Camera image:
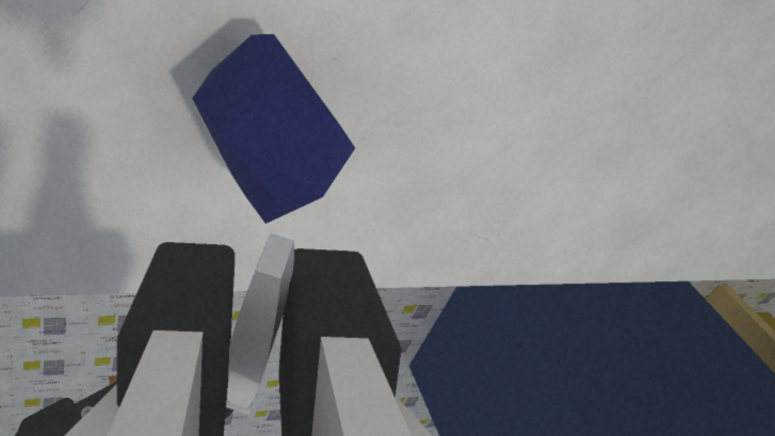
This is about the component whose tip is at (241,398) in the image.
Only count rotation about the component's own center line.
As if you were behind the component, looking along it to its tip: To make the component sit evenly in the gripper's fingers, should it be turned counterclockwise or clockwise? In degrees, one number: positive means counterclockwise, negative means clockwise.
16
